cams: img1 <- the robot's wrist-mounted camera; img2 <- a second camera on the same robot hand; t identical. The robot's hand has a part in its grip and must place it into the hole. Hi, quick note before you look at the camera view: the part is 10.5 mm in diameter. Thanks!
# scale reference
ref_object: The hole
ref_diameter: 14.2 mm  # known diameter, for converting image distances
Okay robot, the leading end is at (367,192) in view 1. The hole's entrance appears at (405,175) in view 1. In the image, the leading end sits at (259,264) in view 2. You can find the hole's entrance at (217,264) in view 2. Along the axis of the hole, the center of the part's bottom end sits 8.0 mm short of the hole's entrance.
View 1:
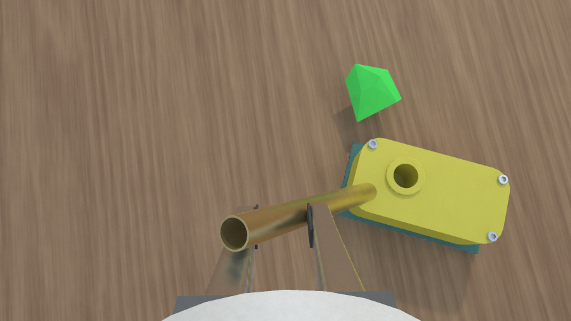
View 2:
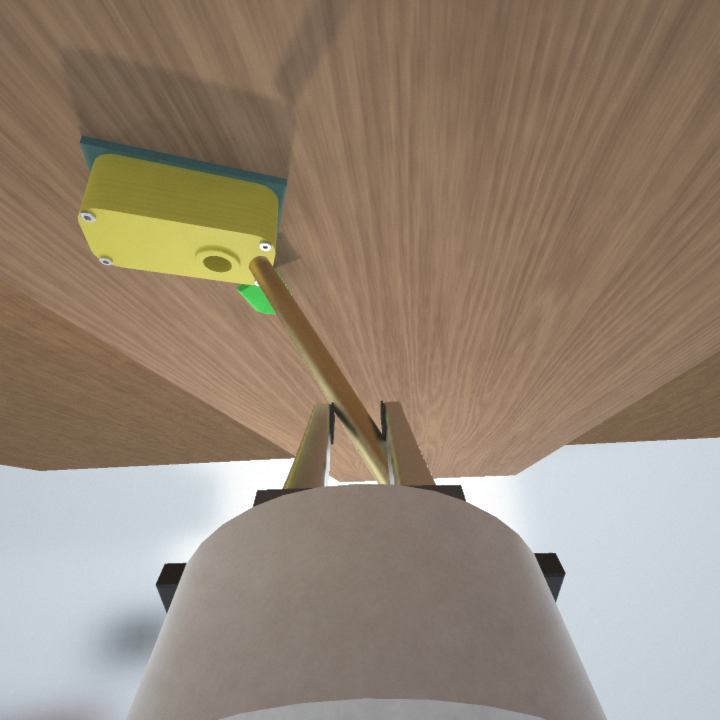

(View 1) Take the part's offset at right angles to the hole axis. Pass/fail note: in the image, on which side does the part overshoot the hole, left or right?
Left

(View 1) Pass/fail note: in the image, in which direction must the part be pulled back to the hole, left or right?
Right
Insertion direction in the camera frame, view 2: [-0.02, -0.92, 0.38]
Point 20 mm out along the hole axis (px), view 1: (416,169)

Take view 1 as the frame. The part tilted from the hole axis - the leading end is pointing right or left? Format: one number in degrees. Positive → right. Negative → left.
28

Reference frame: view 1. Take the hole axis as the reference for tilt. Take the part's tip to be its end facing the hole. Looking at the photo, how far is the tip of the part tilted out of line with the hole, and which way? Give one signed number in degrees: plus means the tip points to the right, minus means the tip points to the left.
28°

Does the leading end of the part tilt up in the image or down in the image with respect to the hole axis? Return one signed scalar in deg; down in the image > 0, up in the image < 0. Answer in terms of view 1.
-12

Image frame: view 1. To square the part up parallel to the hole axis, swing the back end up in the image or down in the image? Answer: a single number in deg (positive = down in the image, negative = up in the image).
-12
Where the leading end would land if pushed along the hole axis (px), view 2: (260,251)

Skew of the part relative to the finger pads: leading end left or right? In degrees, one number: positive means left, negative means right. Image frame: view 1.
-28
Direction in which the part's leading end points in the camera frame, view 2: [-0.49, -0.71, 0.51]

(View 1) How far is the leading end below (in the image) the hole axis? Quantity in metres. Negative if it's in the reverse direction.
0.0105

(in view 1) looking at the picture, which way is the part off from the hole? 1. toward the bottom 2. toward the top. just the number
1
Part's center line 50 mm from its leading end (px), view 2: (302,334)
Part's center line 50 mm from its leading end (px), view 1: (333,202)
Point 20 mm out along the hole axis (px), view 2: (213,297)
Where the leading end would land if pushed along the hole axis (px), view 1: (364,193)
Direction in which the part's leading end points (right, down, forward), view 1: [0.46, -0.03, 0.89]
